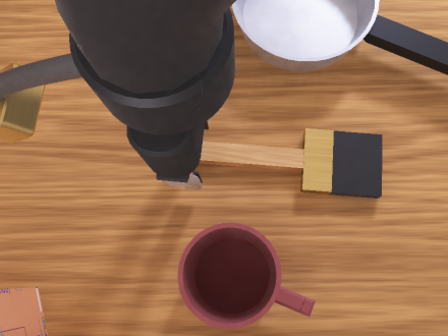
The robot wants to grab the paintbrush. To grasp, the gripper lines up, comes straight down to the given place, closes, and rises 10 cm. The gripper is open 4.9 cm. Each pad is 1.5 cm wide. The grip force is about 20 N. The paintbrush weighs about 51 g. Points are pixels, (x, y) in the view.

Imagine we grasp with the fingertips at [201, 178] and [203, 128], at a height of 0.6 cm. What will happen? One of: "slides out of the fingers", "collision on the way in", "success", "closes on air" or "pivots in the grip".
success
